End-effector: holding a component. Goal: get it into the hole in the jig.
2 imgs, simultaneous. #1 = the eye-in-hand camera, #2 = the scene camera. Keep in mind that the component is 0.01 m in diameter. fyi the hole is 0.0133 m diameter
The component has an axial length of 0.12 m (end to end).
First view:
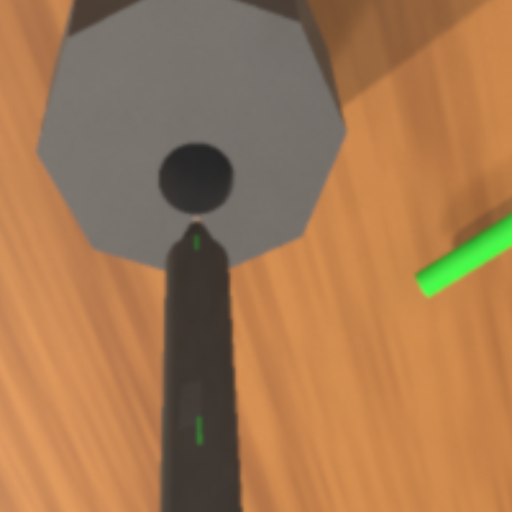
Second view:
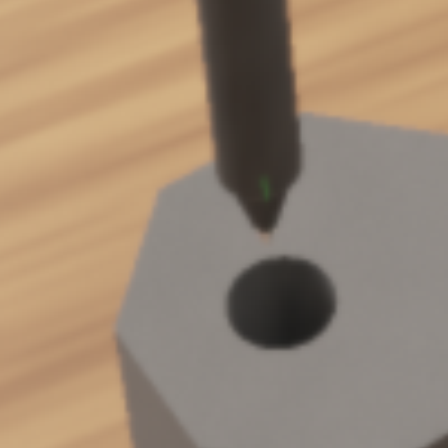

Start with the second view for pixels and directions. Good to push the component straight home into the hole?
Yes. It's lined up and straight, so push it straight in.
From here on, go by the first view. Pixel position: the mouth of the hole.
[196, 179]
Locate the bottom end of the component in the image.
[196, 218]
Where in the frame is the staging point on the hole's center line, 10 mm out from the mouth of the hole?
[196, 205]
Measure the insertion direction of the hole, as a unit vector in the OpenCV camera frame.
[0.00, -0.64, 0.77]
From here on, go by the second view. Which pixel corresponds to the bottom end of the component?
[266, 241]
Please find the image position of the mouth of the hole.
[281, 302]
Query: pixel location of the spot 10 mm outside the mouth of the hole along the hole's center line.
[276, 255]
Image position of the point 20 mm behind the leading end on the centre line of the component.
[256, 142]
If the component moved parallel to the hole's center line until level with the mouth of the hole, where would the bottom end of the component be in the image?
[273, 303]
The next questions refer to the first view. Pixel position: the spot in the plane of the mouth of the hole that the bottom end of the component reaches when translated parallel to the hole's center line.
[196, 184]
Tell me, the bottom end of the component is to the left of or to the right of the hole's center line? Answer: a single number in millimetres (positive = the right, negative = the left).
-0.1
